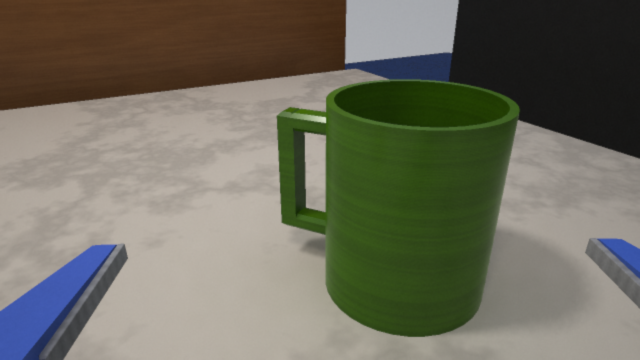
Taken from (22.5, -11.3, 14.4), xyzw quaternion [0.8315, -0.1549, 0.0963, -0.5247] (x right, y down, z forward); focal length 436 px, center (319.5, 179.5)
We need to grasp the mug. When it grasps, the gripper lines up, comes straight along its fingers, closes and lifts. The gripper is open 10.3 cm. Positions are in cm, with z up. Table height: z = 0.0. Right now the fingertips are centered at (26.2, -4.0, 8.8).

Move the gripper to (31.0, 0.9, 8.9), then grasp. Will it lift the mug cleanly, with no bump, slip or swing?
No

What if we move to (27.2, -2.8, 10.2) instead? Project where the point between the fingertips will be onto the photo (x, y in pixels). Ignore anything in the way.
(377, 166)

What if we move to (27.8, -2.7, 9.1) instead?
(391, 198)

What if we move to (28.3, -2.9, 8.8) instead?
(413, 209)

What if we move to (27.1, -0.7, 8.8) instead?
(337, 180)
